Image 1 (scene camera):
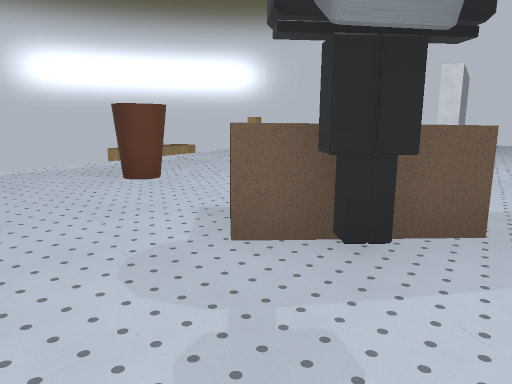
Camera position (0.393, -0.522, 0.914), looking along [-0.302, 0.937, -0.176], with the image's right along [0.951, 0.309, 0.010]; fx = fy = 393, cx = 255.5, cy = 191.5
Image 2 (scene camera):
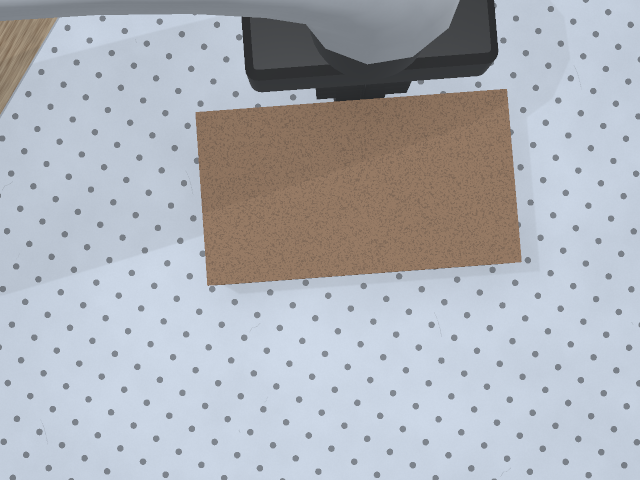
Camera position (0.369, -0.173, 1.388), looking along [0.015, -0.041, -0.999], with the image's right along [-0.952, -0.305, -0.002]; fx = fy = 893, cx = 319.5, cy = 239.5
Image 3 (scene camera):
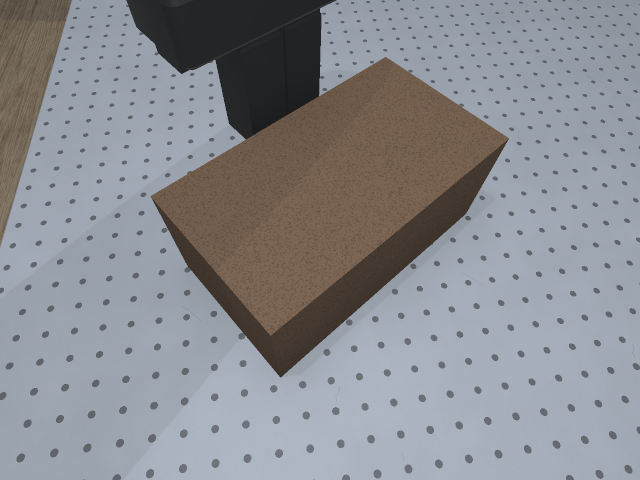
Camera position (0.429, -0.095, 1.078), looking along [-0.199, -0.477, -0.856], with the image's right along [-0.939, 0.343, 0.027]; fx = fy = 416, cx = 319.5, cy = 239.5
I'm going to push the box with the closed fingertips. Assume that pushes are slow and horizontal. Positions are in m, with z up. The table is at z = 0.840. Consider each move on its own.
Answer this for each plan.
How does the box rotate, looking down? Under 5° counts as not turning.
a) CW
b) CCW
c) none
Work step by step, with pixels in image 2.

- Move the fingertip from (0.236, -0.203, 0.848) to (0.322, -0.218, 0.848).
Center of mass: (355, 193)
Path: (545, 298) to (418, 231)
The line of the push goes through the center of mass.
The fingertip meets that side 58° from head-on, so it slides along it, and the force ends up right of the center of mass.
That turns it counterclockwise.
Answer: b

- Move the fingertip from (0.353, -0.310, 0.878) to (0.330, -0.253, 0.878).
Center of mass: (355, 193)
Path: (420, 61) to (428, 167)
Looking along the push, its line passes 0.043 m left of the center of mass.
Pushing on the left turns it clockwise.
Answer: a

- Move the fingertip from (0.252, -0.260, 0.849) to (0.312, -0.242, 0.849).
Center of mass: (355, 193)
Path: (548, 201) to (446, 199)
The line of the push goes through the center of mass.
That leaves almost no lever to turn it.
Answer: c

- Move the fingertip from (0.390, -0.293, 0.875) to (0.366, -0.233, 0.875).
Center of mass: (355, 193)
Path: (348, 71) to (357, 181)
Looking along the push, its line passes 0.002 m left of the center of mass.
That leaves almost no lever to turn it.
Answer: c

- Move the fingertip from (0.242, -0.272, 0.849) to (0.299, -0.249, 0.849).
Center of mass: (355, 193)
Path: (570, 186) to (469, 194)
Looking along the push, its line passes 0.003 m left of the center of mass.
That leaves almost no lever to turn it.
Answer: c

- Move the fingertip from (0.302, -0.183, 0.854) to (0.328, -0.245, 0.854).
Center of mass: (355, 193)
Path: (432, 297) to (422, 185)
Looking along the push, its line passes 0.042 m right of the center of mass.
Pushing on the right turns it counterclockwise.
Answer: b

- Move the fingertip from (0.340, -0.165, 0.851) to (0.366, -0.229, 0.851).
Center of mass: (355, 193)
Path: (362, 306) to (353, 192)
The line of the push goes through the center of mass.
That leaves almost no lever to turn it.
Answer: c
